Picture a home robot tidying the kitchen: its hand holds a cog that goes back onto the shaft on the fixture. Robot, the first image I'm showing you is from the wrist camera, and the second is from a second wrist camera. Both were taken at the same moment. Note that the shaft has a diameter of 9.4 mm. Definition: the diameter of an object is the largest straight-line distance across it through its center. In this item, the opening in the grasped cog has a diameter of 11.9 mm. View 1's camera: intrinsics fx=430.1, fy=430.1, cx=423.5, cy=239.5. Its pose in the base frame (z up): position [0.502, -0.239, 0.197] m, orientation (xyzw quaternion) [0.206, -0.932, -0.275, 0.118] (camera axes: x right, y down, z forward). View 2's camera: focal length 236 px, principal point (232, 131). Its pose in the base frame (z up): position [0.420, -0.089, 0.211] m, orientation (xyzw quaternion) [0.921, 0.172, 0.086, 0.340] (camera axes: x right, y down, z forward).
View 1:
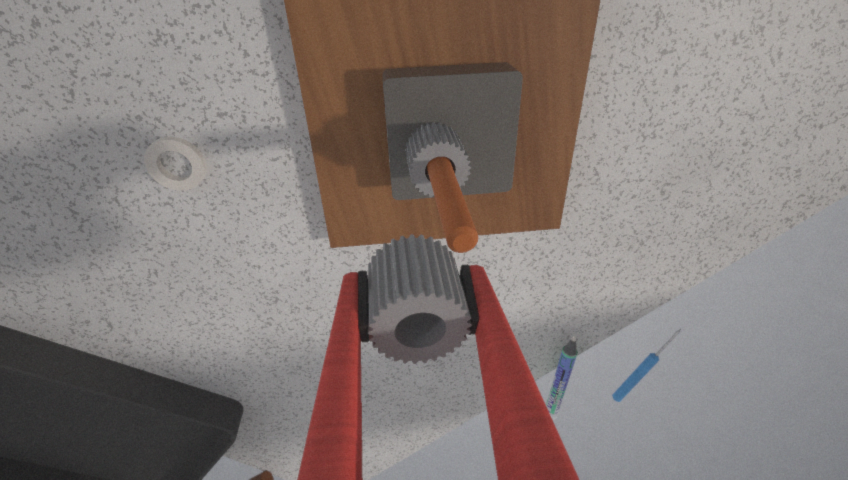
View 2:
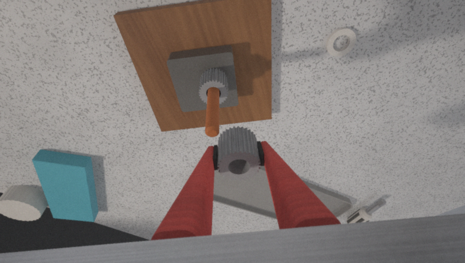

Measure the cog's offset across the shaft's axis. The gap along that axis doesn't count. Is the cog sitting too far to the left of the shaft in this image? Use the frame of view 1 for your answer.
Yes
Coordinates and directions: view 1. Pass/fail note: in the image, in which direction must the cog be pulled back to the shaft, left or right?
Right
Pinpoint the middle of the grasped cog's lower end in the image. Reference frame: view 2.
(237, 141)
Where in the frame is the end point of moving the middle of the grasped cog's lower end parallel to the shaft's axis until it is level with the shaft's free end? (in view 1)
(409, 248)
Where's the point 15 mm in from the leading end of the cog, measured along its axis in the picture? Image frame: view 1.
(417, 311)
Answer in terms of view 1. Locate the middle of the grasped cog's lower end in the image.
(411, 270)
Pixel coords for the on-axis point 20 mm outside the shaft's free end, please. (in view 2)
(211, 156)
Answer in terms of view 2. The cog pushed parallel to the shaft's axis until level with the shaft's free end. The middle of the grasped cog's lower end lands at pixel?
(236, 130)
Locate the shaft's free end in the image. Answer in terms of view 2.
(212, 133)
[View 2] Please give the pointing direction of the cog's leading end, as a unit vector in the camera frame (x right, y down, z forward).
[-0.03, -0.62, 0.78]
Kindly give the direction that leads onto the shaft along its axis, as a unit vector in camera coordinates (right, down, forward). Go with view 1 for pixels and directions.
[-0.11, -0.56, 0.82]
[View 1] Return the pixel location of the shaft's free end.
(463, 243)
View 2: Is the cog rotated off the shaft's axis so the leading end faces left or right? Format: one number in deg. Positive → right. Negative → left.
1
